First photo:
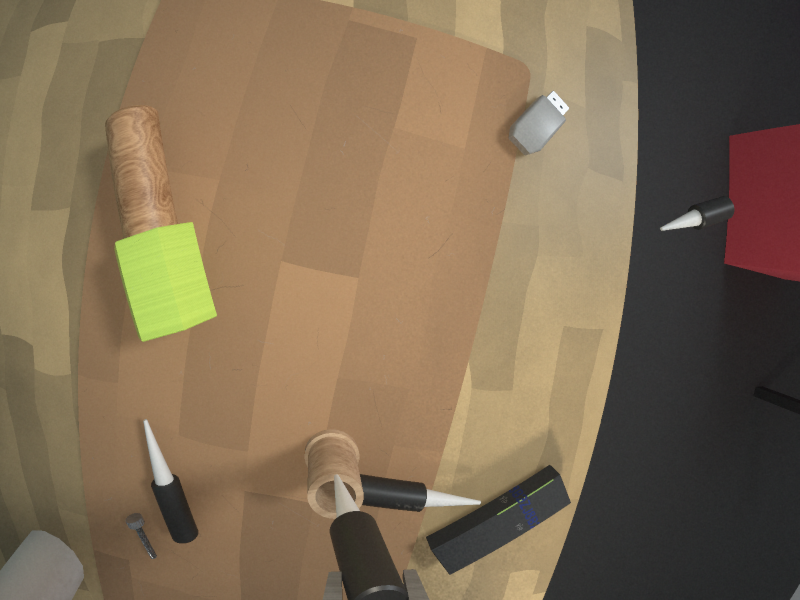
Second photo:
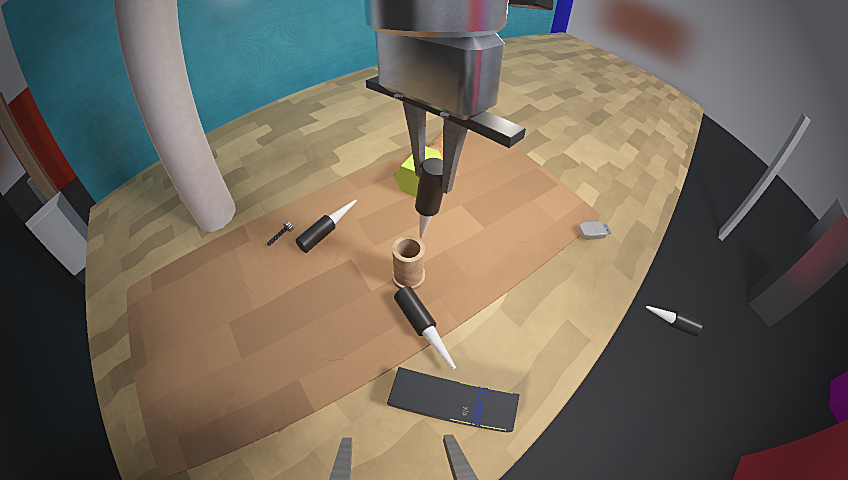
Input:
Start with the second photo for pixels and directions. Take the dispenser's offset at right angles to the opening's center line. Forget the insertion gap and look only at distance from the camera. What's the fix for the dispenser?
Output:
Move it toward the camera.
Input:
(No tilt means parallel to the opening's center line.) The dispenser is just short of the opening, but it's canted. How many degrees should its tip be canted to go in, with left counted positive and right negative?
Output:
-4°
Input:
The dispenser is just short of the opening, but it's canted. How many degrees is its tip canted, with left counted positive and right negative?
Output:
+4°
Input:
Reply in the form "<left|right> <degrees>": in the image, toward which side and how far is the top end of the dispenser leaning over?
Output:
right 4
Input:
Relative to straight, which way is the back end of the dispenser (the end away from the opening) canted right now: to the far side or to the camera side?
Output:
Camera side
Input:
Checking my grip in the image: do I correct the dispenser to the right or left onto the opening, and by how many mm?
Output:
Left, 9.9 mm
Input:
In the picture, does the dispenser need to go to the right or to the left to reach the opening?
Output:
It needs to go to the left.
